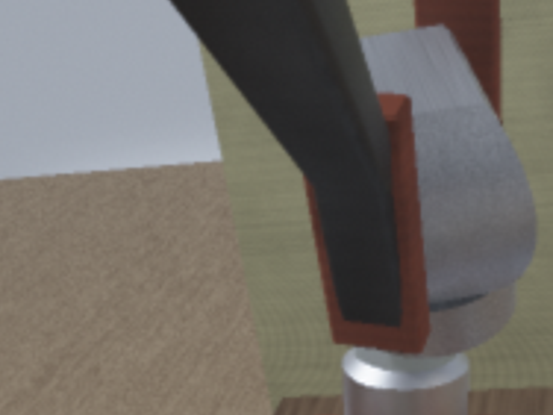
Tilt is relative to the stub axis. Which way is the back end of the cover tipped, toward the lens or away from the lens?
Toward the lens
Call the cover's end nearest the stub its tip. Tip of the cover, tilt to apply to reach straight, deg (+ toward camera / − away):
19°
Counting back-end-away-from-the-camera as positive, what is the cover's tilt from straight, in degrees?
-19 degrees
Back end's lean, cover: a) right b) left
b
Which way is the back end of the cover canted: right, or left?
It's canted left.
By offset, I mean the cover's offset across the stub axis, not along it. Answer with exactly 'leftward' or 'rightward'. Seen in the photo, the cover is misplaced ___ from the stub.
rightward
